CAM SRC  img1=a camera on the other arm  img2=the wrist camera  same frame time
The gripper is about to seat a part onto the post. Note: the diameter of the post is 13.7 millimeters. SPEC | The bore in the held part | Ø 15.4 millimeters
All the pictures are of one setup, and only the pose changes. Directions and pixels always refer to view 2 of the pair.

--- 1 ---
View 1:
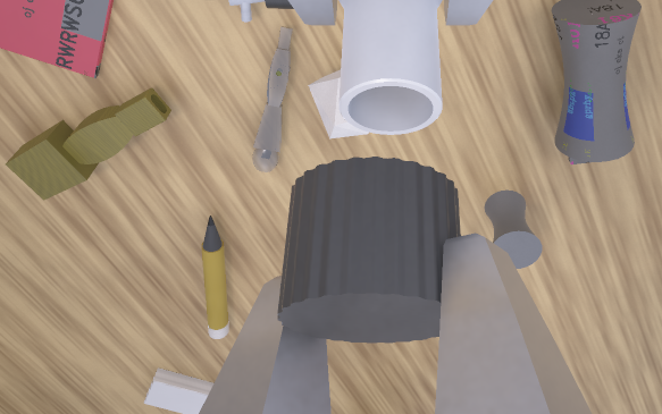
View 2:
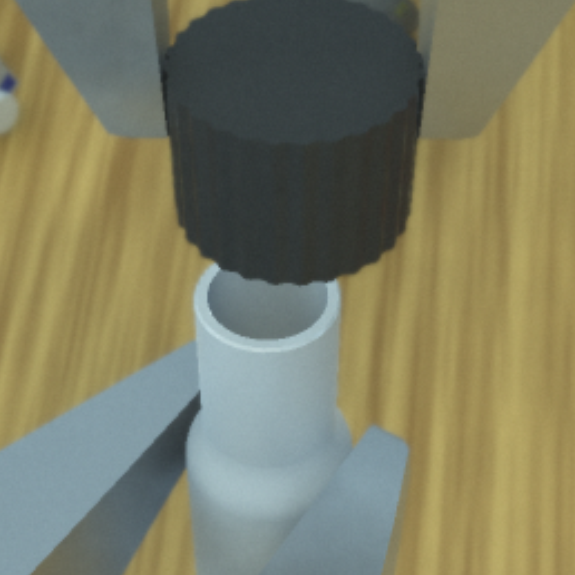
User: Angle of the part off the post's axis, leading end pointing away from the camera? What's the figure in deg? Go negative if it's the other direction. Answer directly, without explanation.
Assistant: 0.9
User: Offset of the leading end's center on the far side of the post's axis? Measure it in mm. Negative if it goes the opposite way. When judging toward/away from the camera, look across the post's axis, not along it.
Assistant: 0.0
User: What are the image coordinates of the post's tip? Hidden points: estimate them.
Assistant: (267, 294)
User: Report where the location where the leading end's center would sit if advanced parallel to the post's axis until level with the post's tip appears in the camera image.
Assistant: (292, 295)
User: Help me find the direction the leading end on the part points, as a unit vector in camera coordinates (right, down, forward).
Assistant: [0.00, 0.74, 0.67]

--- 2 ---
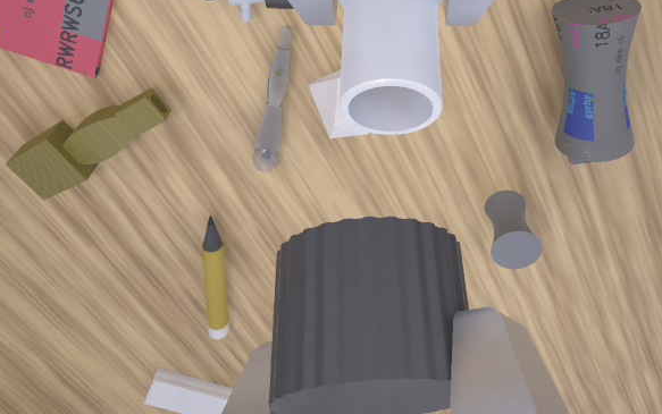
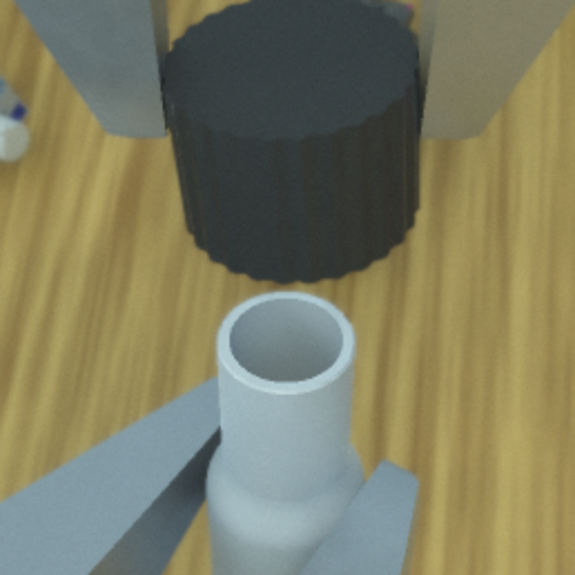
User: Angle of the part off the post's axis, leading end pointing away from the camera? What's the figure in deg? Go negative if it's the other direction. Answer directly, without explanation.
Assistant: -0.1
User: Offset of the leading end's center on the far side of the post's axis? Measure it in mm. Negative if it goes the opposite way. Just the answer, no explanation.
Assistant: -2.4
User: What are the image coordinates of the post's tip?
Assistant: (286, 338)
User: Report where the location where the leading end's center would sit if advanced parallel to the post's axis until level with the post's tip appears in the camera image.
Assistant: (299, 357)
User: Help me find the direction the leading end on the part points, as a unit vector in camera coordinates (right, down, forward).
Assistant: [0.07, 0.76, 0.65]

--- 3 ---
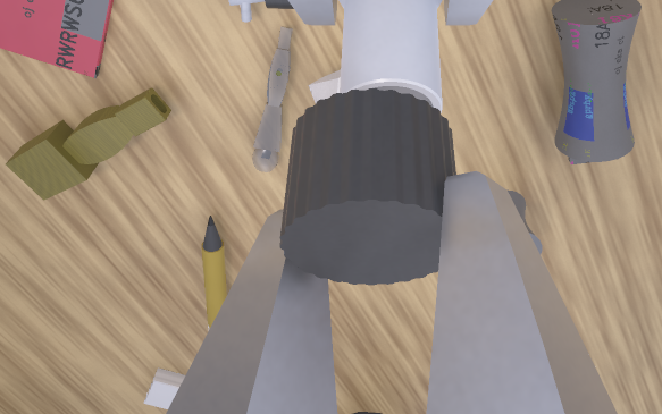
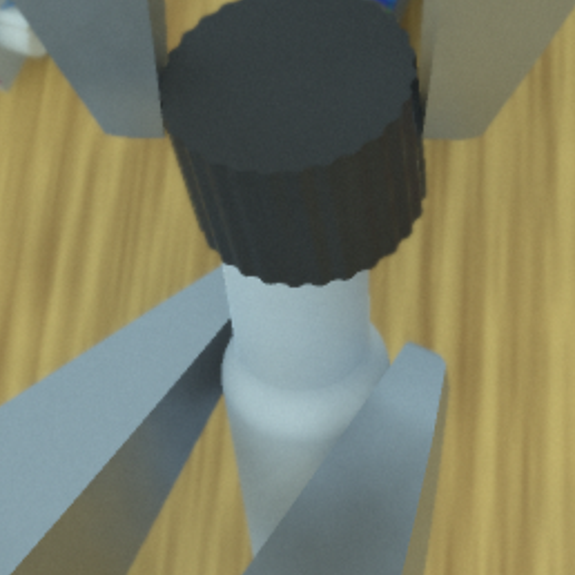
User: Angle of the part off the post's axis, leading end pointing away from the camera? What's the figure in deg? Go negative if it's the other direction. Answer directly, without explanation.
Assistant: 5.1
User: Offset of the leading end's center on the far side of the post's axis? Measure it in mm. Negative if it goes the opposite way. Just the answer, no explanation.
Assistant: -1.4
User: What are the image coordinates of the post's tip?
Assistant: (291, 217)
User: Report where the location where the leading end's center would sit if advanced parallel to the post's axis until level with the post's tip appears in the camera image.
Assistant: (312, 226)
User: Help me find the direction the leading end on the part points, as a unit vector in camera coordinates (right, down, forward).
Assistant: [0.14, 0.62, 0.77]

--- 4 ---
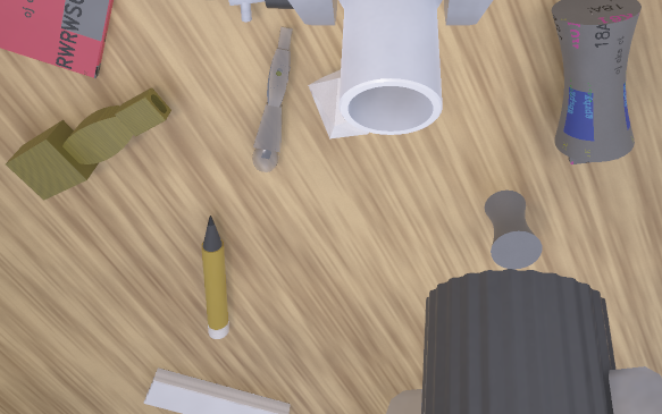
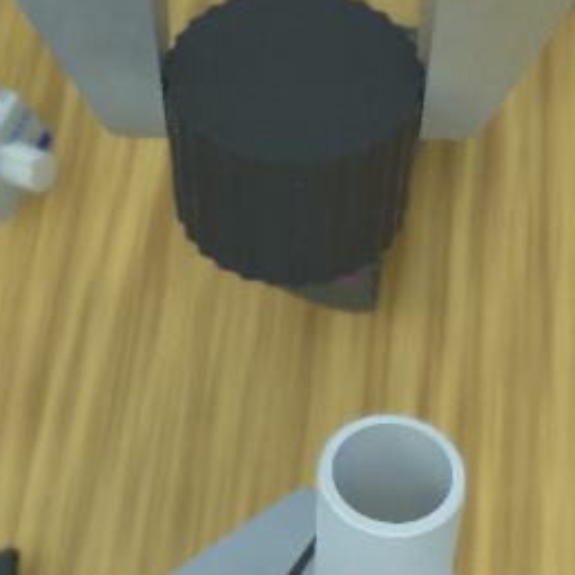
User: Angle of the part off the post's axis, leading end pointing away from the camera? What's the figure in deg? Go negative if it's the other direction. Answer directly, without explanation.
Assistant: 7.5
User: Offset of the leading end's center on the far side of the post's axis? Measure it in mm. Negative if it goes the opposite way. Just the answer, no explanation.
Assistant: 10.9
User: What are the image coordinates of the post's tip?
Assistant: (392, 471)
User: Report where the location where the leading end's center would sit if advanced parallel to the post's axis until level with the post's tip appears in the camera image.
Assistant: (290, 375)
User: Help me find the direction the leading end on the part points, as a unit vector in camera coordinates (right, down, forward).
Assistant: [-0.01, 0.66, 0.75]

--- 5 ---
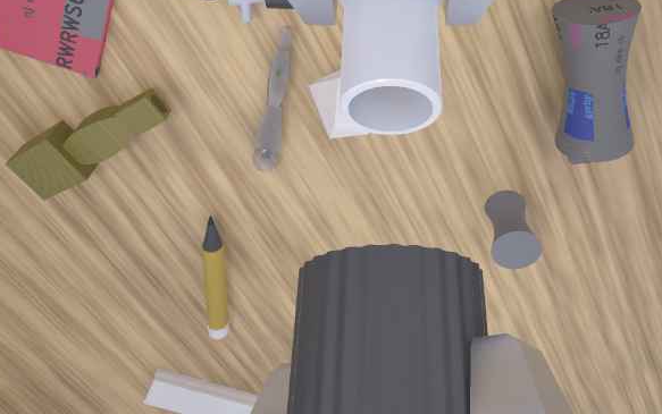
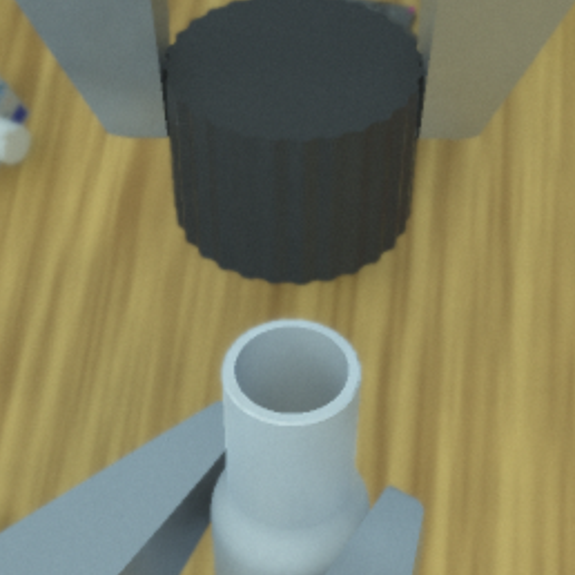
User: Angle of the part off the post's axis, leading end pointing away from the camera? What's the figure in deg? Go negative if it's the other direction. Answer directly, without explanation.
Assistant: 0.0
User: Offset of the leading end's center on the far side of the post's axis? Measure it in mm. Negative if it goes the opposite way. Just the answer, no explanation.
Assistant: 0.0
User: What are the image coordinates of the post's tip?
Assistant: (291, 368)
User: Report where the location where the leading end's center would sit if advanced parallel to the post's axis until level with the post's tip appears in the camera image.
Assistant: (291, 368)
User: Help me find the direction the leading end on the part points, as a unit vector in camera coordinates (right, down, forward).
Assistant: [0.00, 0.75, 0.66]
